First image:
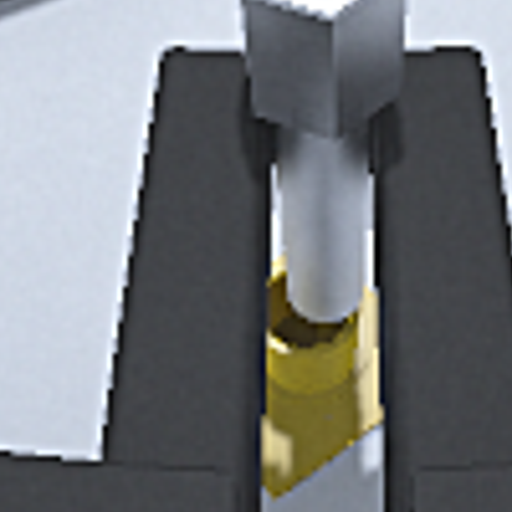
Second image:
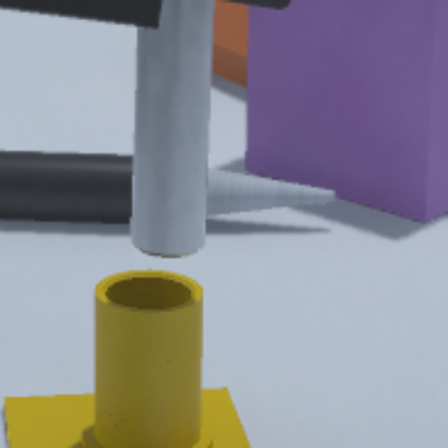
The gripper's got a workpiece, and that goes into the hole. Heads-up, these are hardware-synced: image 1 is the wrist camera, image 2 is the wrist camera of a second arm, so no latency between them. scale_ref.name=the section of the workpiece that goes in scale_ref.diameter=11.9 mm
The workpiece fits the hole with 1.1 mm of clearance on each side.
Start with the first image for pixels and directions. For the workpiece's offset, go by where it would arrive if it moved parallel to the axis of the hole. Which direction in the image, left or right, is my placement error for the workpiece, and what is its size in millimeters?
Right, 3.4 mm
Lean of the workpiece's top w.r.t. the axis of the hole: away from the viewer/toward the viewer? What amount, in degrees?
3° away
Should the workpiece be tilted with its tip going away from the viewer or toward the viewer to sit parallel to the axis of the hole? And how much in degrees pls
3° away
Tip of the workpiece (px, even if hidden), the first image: (326, 290)
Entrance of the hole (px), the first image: (305, 307)
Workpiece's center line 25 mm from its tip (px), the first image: (324, 226)
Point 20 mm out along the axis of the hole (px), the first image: (302, 266)
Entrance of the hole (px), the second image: (148, 290)
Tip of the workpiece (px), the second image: (167, 247)
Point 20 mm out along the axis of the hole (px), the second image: (150, 174)
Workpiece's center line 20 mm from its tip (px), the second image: (171, 127)
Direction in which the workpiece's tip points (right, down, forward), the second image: [-0.02, 0.98, 0.20]
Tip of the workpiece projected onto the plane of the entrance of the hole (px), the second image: (167, 294)
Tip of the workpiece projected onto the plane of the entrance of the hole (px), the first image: (326, 306)
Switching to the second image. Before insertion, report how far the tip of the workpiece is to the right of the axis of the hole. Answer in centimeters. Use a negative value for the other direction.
0.30
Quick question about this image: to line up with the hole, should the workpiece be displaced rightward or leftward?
It should be displaced leftward.
